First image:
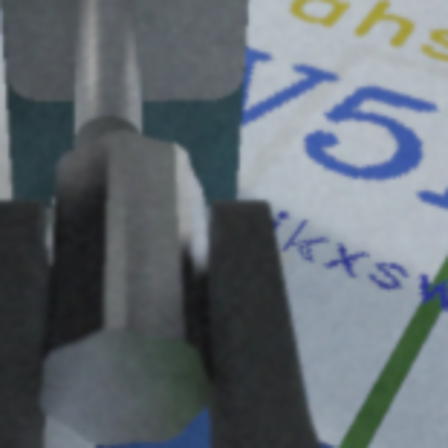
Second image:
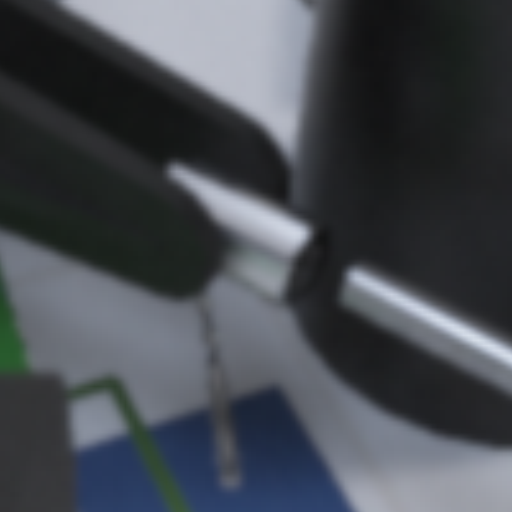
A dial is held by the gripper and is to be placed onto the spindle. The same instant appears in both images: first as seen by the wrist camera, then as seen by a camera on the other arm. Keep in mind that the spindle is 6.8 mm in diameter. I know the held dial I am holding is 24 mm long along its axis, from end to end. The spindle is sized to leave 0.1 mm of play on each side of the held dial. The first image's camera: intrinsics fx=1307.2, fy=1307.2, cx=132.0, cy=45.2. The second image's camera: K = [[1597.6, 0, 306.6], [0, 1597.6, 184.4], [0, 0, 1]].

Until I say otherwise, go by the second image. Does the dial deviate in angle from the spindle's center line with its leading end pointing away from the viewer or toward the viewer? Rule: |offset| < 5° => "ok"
ok
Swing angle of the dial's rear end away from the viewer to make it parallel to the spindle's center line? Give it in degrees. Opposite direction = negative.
-3
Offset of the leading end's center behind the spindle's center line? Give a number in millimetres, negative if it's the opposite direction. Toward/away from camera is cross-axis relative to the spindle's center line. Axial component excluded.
-1
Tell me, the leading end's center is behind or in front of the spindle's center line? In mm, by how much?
In front, 1 mm
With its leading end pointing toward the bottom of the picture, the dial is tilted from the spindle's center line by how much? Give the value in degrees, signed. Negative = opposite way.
-1
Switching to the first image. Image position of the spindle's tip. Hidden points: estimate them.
[108, 143]
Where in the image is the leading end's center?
[126, 187]
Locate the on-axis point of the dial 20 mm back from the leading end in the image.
[125, 350]
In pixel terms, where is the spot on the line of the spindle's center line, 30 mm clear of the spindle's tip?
[109, 370]
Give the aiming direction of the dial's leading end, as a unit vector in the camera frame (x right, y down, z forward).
[0.00, -0.57, 0.82]
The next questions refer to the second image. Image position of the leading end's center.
[306, 267]
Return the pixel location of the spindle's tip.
[353, 282]
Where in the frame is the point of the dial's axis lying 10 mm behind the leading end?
[250, 239]
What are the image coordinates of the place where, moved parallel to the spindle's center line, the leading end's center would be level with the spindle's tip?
[347, 289]
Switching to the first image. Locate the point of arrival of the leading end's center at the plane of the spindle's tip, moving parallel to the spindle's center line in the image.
[125, 142]
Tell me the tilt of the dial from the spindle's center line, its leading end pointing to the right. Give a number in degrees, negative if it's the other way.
+1
